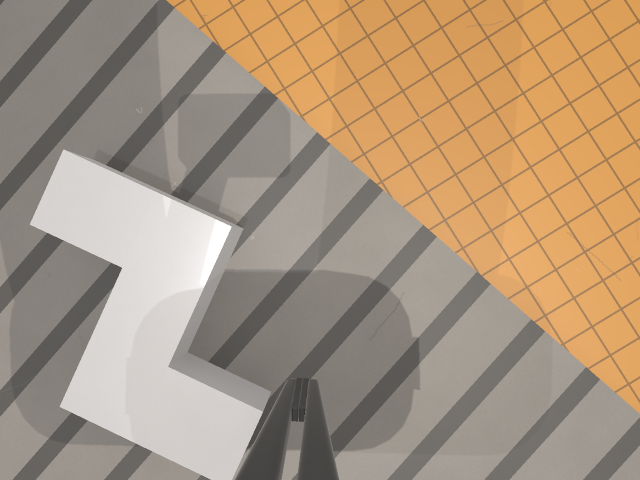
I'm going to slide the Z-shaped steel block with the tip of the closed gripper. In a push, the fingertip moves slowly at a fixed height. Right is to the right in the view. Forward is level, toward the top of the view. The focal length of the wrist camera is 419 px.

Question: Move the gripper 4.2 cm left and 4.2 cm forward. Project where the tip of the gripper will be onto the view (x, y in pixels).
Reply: [180, 258]

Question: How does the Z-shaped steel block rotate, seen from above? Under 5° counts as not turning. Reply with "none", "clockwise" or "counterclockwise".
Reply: counterclockwise
